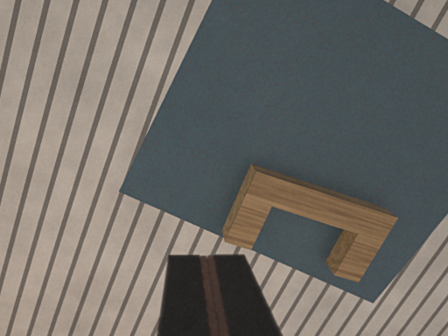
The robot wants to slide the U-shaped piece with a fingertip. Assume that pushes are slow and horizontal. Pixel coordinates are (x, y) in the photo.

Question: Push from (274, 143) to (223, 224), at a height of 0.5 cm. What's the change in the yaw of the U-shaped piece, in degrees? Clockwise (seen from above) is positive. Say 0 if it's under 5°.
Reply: -34
